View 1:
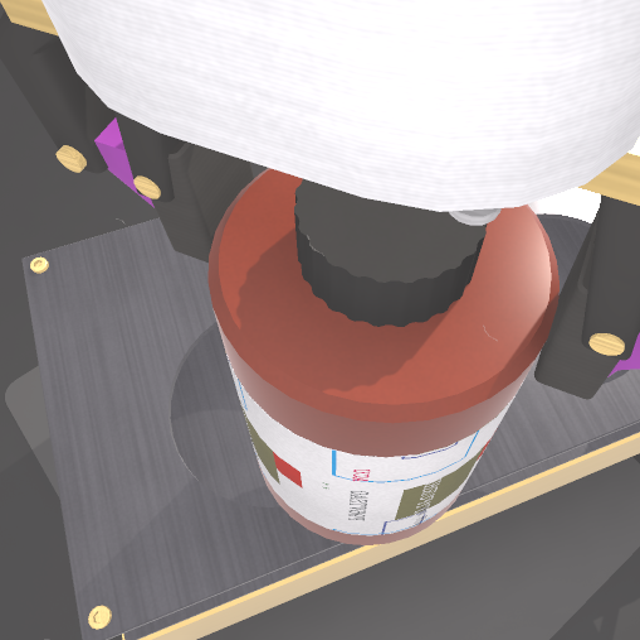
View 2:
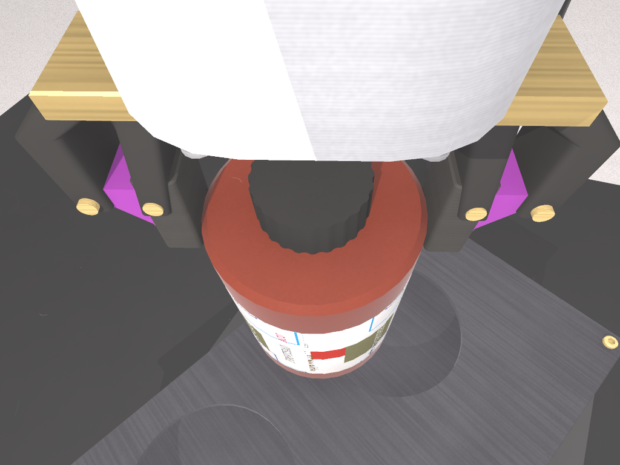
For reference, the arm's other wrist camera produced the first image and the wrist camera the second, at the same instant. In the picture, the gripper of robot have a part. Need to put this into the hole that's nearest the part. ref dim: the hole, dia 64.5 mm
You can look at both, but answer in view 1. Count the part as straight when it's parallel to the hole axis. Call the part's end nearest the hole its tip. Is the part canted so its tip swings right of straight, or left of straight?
Left
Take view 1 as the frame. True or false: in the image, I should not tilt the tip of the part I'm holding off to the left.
True
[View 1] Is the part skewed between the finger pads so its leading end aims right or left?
Left
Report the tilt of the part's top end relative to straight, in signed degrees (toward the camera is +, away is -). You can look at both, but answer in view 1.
-6°
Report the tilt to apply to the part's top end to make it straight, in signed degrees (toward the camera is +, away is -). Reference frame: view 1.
+6°
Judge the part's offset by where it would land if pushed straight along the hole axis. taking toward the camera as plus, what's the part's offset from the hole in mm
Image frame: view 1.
+20 mm
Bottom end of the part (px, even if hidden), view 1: (365, 433)
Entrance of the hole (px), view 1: (276, 396)
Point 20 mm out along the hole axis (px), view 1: (267, 373)
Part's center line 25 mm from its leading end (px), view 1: (370, 395)
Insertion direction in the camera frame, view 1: [-0.02, 0.45, 0.89]
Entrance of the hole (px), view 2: (388, 323)
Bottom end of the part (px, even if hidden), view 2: (320, 308)
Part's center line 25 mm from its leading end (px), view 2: (318, 286)
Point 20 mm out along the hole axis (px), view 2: (393, 302)
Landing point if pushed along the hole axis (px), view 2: (320, 318)
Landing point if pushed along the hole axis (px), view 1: (365, 442)
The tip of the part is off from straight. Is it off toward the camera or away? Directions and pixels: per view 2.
away
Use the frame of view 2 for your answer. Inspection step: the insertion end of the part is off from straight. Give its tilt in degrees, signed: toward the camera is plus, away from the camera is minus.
-7°
